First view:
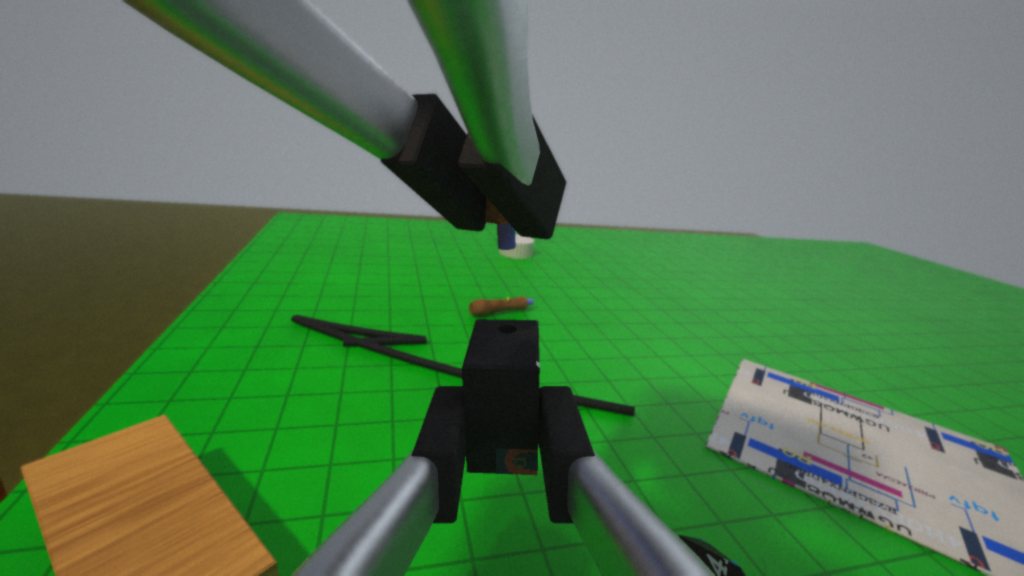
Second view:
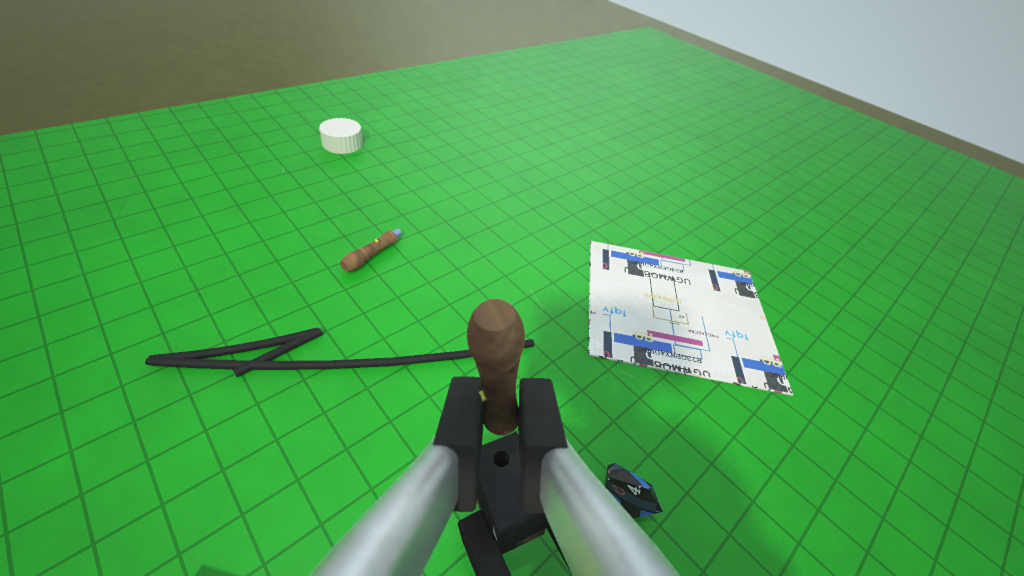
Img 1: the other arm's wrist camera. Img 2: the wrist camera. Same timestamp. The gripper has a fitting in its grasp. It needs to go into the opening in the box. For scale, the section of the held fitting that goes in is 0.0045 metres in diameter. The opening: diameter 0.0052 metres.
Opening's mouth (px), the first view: (507, 329)
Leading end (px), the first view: (506, 247)
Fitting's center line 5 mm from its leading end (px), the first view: (506, 228)
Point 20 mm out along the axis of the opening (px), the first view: (506, 257)
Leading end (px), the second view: (502, 428)
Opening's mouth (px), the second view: (501, 458)
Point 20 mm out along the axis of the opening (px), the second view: (502, 432)
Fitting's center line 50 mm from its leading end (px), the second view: (494, 319)
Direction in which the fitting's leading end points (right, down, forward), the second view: [0.03, 0.67, 0.74]
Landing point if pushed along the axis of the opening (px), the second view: (501, 458)
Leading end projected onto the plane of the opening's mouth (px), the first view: (507, 329)

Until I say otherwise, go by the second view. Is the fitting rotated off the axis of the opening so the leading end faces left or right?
Right

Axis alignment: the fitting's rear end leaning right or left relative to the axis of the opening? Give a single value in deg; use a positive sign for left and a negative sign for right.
2.4

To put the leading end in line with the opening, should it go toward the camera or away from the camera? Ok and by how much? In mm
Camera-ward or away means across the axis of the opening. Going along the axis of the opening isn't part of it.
Toward, 0.1 mm
